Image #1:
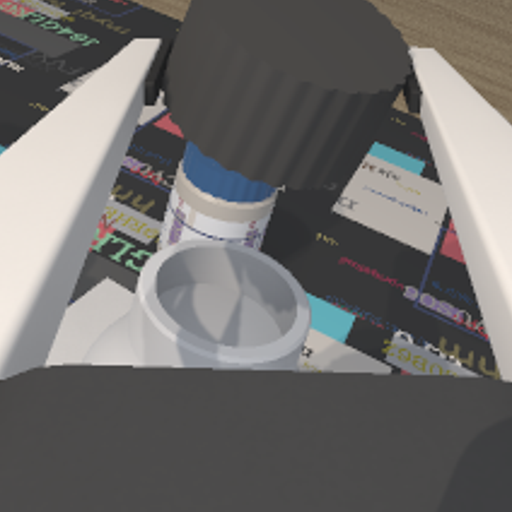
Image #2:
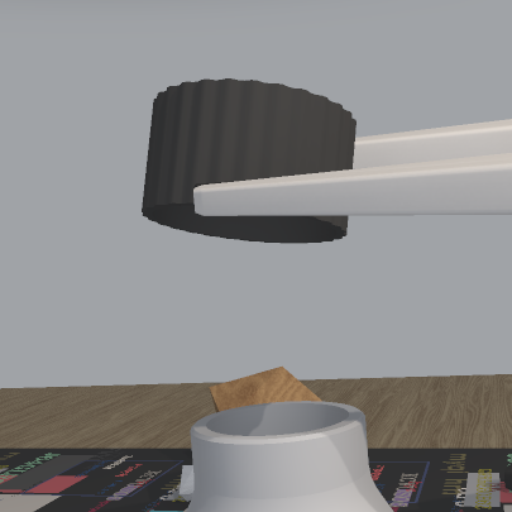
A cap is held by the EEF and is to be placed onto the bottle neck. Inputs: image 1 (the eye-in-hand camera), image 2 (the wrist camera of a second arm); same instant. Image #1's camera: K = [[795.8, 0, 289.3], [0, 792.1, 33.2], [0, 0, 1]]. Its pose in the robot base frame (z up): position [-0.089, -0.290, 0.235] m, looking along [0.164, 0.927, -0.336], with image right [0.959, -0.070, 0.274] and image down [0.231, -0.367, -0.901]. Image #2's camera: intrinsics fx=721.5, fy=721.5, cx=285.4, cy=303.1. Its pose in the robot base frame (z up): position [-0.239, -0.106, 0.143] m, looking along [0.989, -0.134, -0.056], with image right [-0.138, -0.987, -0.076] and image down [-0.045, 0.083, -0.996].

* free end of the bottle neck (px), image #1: (227, 292)
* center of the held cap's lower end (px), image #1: (263, 111)
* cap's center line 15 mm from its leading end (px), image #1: (287, 62)
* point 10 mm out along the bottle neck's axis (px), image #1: (237, 261)
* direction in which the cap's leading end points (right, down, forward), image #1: [-0.37, 0.79, 0.48]
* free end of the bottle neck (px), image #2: (277, 418)
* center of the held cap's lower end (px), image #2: (245, 225)
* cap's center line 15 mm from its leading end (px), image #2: (250, 166)
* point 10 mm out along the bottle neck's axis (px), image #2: (274, 379)
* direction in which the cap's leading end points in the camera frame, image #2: [-0.09, 0.99, -0.07]
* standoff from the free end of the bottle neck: 49.7 mm
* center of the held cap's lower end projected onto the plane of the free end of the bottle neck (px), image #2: (260, 423)
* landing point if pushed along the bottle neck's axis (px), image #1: (213, 277)

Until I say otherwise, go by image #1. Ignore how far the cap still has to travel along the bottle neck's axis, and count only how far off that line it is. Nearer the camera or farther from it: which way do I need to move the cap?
Nearer the camera.

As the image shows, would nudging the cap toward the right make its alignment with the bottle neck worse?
No

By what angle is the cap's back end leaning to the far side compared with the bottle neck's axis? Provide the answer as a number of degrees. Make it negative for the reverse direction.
-9
